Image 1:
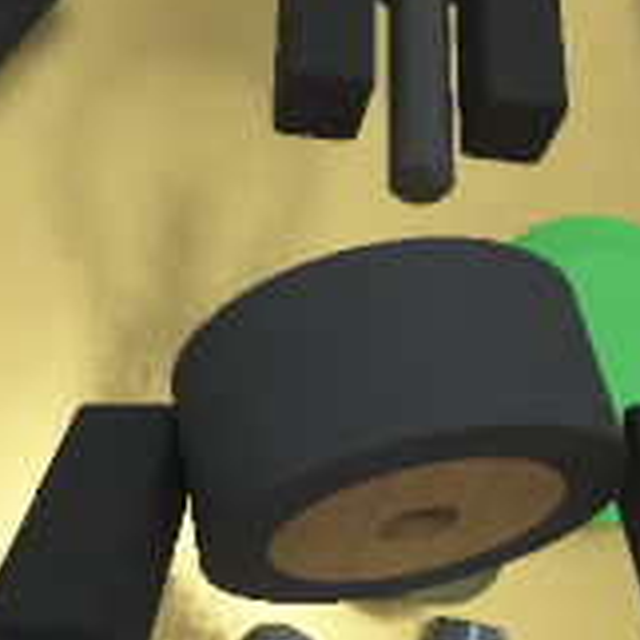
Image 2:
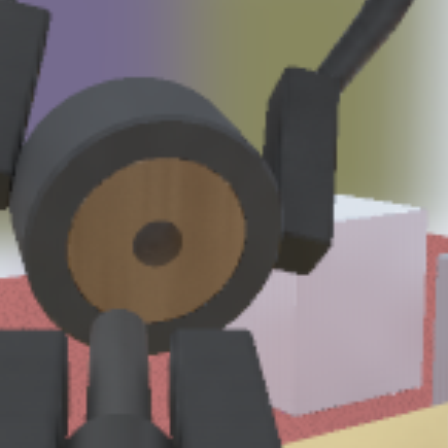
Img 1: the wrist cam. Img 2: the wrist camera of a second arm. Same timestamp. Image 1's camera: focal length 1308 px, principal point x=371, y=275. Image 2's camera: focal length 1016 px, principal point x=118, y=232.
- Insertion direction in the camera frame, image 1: [0.01, -0.87, 0.49]
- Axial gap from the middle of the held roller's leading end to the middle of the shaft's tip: 22.1 mm
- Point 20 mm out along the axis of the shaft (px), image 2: x=118, y=271
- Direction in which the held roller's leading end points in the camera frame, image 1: [-0.21, -0.84, 0.50]
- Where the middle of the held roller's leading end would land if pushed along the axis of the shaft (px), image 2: x=163, y=305
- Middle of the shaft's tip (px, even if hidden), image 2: x=118, y=330
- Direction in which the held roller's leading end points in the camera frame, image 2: [0.21, 0.43, -0.88]

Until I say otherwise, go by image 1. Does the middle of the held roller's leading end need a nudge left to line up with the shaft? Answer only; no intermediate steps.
No
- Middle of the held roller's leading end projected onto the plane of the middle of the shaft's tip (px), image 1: x=375, y=168
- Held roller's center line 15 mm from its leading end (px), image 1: x=407, y=481

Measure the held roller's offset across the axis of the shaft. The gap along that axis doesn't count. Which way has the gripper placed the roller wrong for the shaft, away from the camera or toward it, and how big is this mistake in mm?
Toward the camera, 5.1 mm.

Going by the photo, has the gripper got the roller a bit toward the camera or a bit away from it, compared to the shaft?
A bit toward the camera, 5.1 mm.
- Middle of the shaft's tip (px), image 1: x=420, y=193
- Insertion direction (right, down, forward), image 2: [0.00, 0.37, -0.93]
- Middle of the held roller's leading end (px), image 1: x=374, y=347

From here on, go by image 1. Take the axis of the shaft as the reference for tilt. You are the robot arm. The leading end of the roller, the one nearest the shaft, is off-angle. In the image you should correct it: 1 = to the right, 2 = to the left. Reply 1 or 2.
1
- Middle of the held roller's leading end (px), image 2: x=157, y=243
